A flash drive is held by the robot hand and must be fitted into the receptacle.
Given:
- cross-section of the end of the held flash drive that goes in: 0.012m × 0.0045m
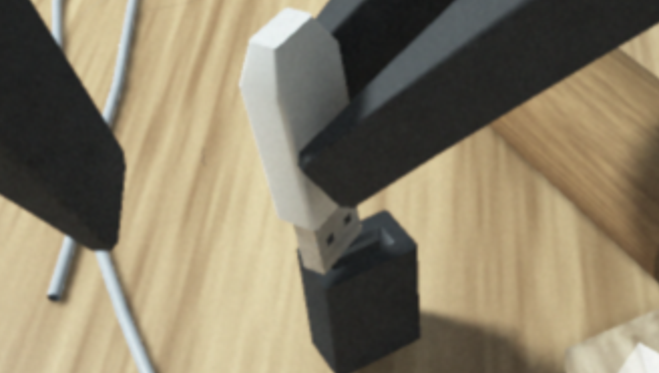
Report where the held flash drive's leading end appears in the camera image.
(333, 248)

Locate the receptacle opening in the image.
(357, 247)

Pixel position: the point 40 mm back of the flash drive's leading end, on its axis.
(287, 56)

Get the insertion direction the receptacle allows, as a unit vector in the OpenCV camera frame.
[0.01, 0.67, 0.74]

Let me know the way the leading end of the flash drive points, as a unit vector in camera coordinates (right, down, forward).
[0.09, 0.68, 0.73]

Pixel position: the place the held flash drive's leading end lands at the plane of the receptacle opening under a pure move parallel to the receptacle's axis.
(335, 264)

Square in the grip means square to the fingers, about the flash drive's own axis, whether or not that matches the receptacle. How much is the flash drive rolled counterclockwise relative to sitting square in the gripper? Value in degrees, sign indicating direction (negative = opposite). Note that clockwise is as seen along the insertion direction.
+27

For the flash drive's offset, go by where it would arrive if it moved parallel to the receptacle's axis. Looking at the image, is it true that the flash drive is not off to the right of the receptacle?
Yes

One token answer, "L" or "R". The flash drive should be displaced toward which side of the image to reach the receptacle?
R

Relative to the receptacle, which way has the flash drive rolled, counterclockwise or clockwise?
Counterclockwise

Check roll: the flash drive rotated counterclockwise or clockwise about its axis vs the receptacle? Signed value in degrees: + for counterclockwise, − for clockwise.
+27

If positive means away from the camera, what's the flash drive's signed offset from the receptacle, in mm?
-3.5 mm

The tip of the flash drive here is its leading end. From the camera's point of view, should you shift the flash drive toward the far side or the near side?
The far side

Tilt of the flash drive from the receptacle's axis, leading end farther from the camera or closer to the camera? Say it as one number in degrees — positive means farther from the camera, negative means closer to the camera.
-2

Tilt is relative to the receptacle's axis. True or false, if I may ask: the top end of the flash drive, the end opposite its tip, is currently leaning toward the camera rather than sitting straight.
False

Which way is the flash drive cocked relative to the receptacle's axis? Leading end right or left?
Right

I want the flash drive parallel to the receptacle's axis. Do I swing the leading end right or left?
Left
